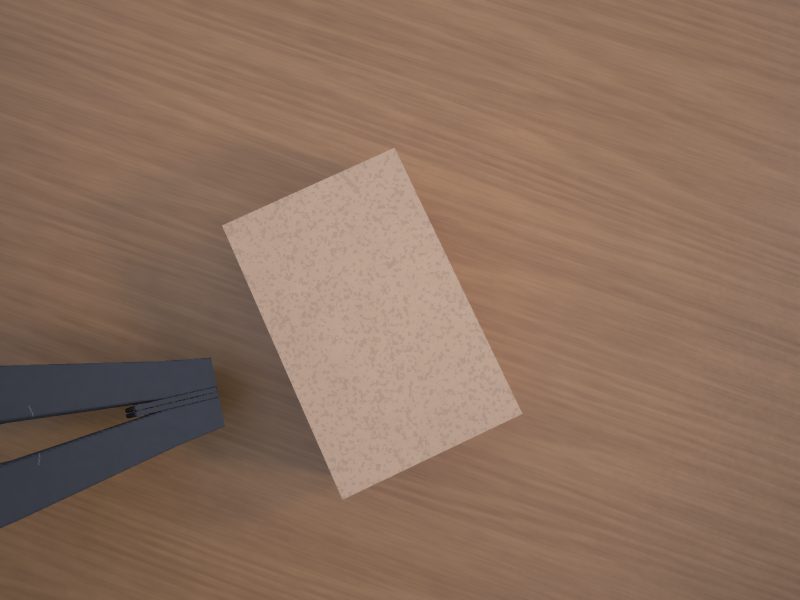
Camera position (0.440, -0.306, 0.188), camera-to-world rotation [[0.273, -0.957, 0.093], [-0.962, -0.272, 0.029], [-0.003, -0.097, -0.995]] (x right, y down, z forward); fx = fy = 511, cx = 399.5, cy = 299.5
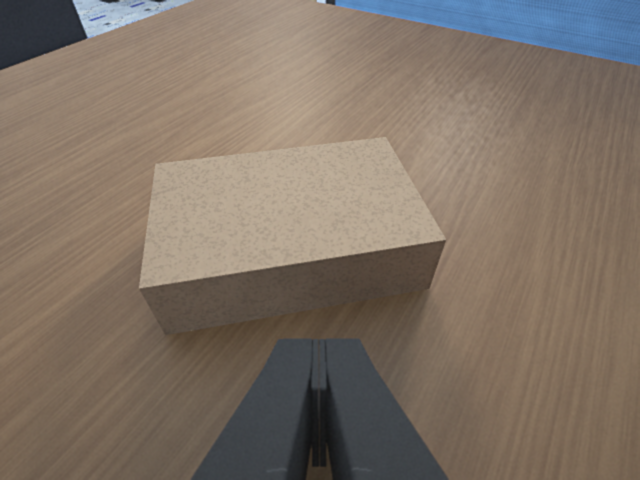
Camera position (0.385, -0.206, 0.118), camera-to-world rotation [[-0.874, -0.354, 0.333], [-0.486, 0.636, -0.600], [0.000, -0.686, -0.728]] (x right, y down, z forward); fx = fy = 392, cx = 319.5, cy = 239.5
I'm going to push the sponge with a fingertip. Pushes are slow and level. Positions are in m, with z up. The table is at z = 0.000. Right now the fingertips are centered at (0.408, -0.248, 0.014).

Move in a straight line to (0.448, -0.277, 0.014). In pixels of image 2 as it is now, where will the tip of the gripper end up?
(261, 251)

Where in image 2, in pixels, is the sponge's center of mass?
(288, 224)

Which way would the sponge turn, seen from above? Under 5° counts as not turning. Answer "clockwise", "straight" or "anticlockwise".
clockwise

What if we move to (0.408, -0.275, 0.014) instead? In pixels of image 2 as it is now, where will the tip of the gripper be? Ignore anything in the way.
(360, 300)

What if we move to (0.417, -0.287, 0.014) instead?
(352, 265)

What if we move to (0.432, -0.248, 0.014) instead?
(250, 334)

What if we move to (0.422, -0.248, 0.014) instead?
(276, 348)

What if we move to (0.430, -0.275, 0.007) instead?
(302, 285)

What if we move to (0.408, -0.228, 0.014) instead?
(280, 437)
